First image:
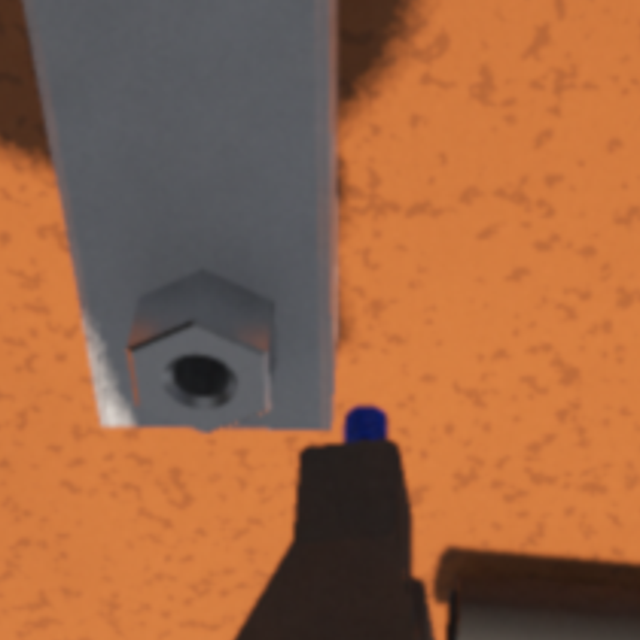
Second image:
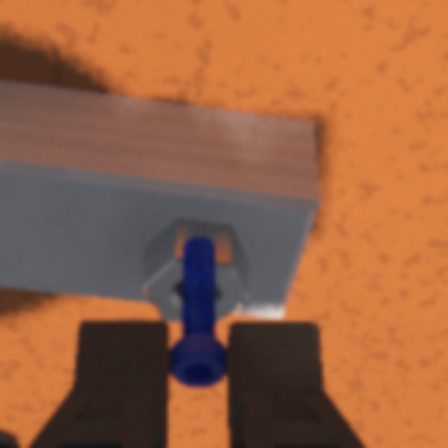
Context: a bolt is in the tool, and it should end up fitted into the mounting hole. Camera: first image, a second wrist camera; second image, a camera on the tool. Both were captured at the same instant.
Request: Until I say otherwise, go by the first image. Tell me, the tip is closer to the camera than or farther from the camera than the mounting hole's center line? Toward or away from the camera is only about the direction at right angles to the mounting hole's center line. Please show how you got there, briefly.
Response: The first image: tip at [366, 419], mounting hole at [200, 382]
The second image: tip at [199, 246], mounting hole at [195, 294]
Let g be the gap along the axis, d the offset away from the first image's camera, and s the offset to the right in the first image
s ≈ 14.9 mm
In the first image it looks 0.8 mm out along the axis: 0.69 g + 0.72 d - 0.07 s = 0.8
In the second image it looks 0.4 mm across the axis (right is positive): 0.97 d + 0.26 s = 0.4
Solving: g = 6.4 mm, d = -3.6 mm
Answer: Closer
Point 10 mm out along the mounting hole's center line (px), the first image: [187, 461]
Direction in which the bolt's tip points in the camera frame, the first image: [-0.03, -0.71, 0.71]
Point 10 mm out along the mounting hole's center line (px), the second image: [195, 353]
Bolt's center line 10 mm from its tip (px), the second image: [198, 309]
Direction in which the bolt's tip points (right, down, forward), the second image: [0.02, -0.72, 0.70]
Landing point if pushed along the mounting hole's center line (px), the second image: [199, 209]
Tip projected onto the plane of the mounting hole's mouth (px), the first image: [367, 370]

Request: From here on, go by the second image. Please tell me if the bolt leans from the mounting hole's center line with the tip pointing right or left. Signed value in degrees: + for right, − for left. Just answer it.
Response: 0
